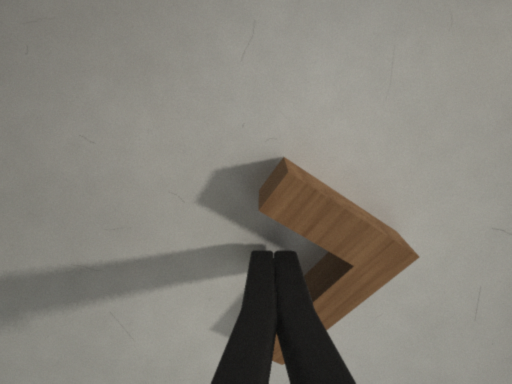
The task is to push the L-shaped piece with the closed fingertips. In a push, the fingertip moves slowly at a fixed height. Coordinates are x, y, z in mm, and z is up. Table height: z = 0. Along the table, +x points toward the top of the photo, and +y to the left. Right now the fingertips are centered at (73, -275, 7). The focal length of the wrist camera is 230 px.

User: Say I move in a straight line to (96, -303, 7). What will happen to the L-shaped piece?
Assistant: It slides, and turns clockwise by about 20° (seen from above).
